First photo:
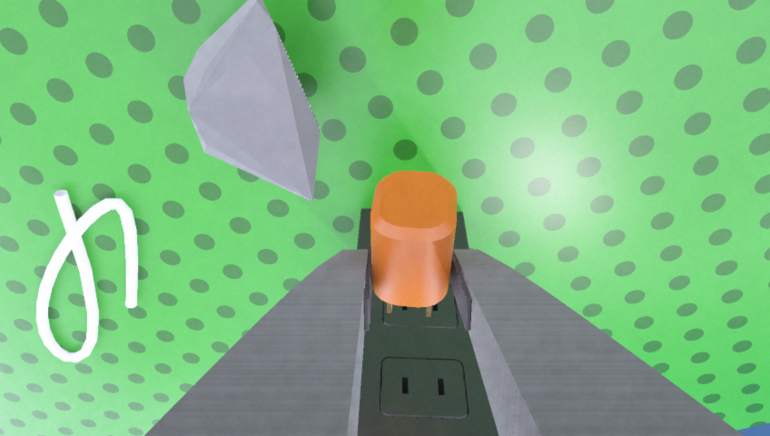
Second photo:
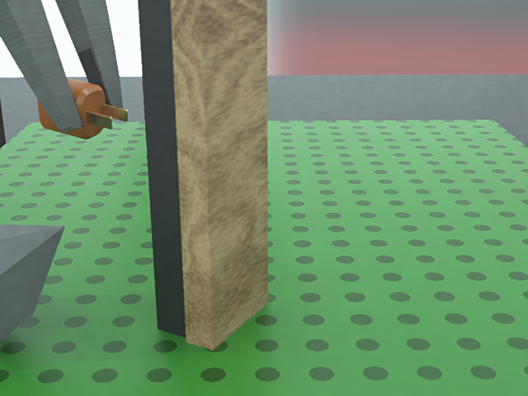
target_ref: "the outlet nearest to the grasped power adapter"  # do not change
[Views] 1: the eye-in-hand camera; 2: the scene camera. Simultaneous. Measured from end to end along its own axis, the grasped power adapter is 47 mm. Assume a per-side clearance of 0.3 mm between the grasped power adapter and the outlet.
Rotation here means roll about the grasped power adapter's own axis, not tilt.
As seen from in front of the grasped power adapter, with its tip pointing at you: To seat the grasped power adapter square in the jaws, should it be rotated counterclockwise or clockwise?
clockwise

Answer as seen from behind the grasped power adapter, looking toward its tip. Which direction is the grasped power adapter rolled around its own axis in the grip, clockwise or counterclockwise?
clockwise

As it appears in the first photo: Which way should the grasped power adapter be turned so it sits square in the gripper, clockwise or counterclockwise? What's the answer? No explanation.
counterclockwise
